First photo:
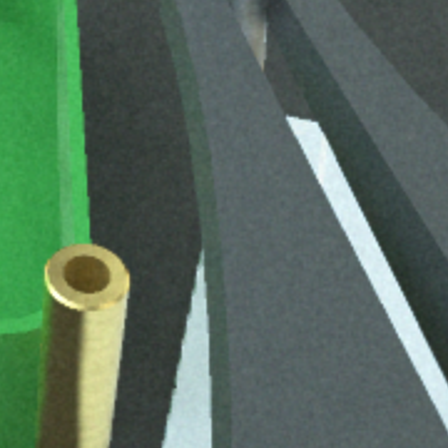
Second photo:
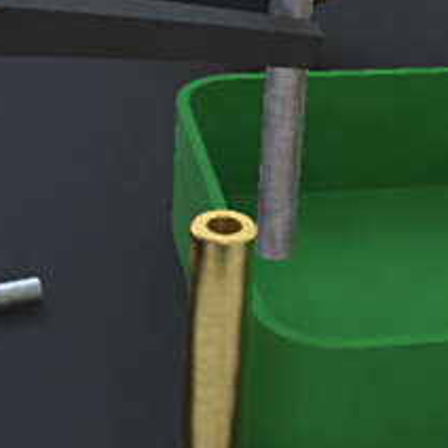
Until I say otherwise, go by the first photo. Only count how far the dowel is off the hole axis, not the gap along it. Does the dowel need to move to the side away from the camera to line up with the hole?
No
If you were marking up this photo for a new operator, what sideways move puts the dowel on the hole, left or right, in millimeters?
Left, 16 mm
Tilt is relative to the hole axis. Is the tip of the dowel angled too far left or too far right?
Too far right
